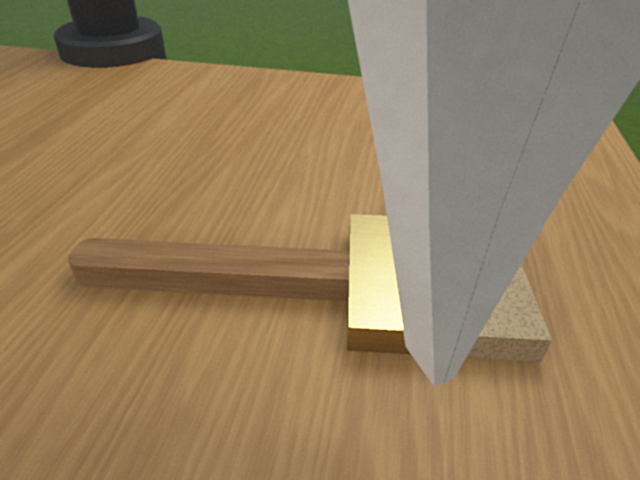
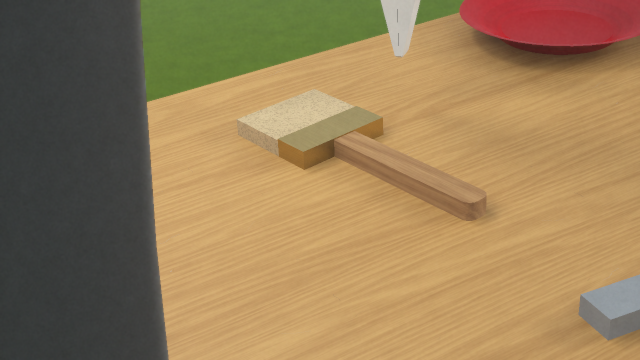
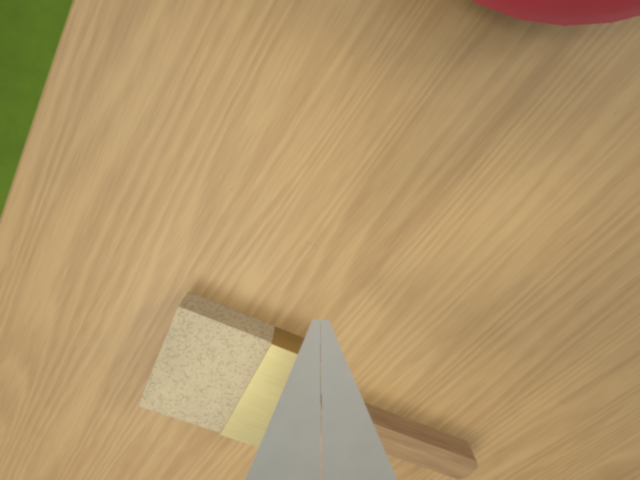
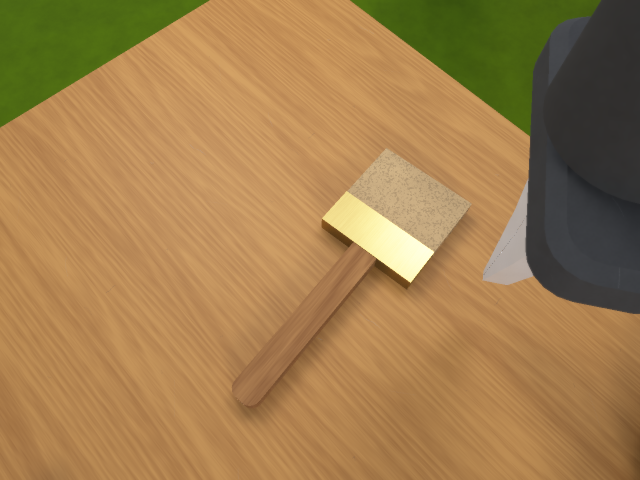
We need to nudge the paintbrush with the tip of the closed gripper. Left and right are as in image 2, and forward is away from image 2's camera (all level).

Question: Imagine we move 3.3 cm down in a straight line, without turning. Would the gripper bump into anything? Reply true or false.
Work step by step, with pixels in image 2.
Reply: Path of the gripper's tip: (401, 54) to (402, 98)
Height above the table: 4.1 cm to 0.8 cm
Nothing is in the way.
Answer: false
